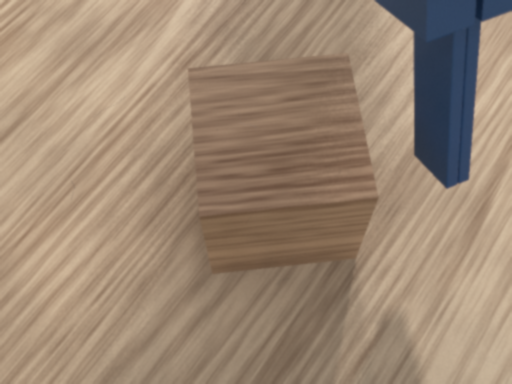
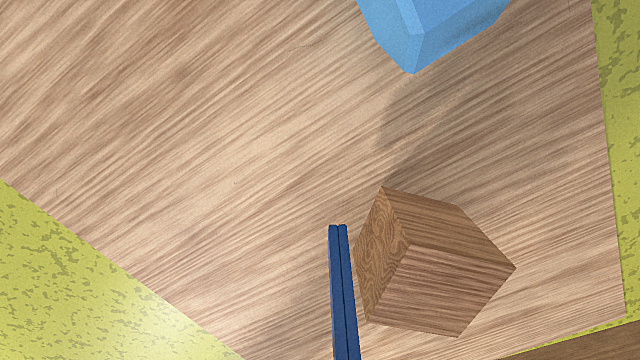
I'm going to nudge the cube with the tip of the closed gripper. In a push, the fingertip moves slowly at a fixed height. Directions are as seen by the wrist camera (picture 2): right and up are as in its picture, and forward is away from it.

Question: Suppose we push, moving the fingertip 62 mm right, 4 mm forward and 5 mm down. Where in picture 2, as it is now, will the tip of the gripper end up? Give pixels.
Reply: [452, 240]

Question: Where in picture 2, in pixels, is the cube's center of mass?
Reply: [417, 257]

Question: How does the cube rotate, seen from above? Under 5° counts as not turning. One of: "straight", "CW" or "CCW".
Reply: CW

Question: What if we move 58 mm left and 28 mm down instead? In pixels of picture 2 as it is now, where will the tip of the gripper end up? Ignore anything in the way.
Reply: [222, 288]

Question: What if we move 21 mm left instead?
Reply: [294, 233]
